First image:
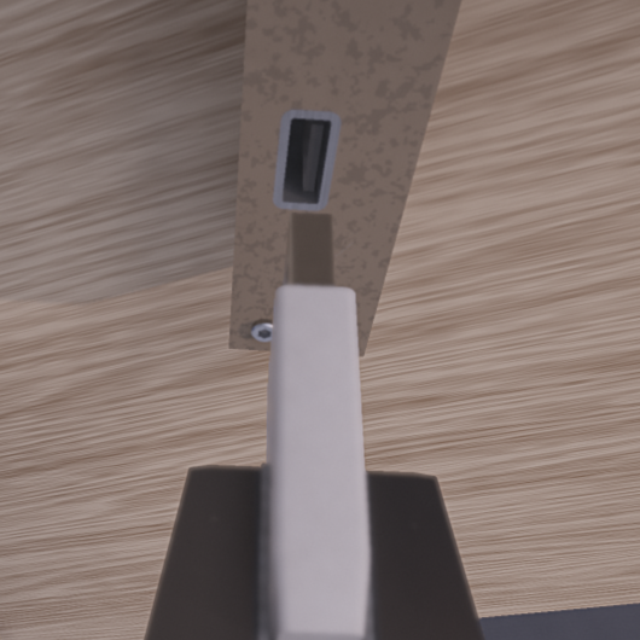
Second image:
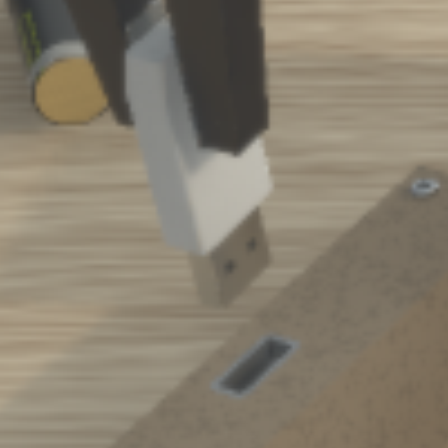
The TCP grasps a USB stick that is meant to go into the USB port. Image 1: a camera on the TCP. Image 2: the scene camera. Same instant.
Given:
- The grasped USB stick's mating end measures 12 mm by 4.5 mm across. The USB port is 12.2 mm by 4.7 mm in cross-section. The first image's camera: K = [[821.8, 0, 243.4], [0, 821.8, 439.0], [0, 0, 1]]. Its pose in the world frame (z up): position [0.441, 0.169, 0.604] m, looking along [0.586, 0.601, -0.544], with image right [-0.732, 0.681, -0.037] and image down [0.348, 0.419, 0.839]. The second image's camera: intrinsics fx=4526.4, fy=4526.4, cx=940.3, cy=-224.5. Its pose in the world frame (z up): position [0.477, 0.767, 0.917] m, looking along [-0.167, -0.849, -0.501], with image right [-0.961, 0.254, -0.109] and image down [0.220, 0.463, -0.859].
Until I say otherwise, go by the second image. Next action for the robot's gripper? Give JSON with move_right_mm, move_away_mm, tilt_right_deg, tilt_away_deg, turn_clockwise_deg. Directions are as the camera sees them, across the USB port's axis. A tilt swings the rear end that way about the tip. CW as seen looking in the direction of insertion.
{"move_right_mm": 0.0, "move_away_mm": 0.0, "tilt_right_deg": 1, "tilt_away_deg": 2, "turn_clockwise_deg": 1}
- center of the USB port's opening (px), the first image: (305, 163)
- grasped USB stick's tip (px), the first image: (306, 252)
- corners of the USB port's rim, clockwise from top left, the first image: (290, 117), (332, 120), (318, 204), (281, 201)
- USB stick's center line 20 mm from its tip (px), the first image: (308, 404)
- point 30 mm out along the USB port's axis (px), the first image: (306, 360)
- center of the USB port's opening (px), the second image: (255, 366)
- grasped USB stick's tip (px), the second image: (236, 283)
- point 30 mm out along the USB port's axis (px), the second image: (216, 199)
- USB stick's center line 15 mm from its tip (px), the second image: (215, 201)
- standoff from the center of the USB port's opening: 15.1 mm
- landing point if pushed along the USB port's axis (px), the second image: (255, 365)
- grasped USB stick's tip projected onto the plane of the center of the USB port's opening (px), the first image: (305, 162)
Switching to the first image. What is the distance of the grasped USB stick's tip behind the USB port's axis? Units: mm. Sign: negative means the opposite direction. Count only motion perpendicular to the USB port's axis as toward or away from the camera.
0.0
